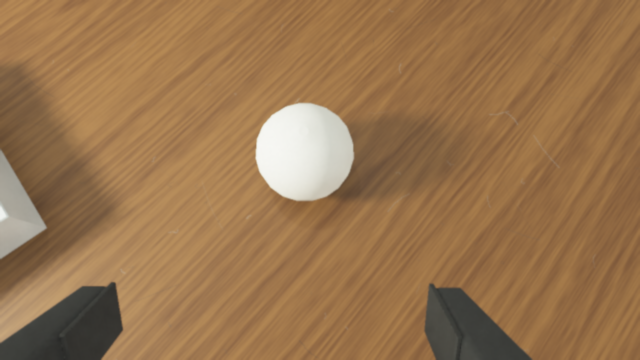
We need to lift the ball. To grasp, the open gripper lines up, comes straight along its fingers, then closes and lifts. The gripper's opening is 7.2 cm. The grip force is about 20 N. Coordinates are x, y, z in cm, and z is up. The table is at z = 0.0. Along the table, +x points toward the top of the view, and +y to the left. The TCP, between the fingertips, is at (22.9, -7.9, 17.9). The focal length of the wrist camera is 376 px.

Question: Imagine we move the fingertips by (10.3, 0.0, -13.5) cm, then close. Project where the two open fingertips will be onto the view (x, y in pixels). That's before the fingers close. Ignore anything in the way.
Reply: (247, 142) and (356, 143)

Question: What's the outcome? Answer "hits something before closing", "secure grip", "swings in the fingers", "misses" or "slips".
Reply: secure grip

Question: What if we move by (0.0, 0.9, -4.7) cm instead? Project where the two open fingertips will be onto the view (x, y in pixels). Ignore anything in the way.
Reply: (160, 306) and (364, 307)

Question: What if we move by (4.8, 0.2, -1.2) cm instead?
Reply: (158, 141) and (393, 143)

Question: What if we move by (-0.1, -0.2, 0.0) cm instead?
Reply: (127, 308) and (434, 310)

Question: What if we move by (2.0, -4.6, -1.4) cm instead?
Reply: (317, 234) and (566, 235)

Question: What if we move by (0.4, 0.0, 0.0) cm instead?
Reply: (122, 289) and (424, 290)

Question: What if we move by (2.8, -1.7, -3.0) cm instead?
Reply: (230, 217) and (446, 219)

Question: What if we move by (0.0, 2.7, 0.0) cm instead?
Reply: (6, 306) and (313, 307)

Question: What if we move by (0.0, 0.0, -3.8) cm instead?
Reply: (177, 306) and (394, 307)
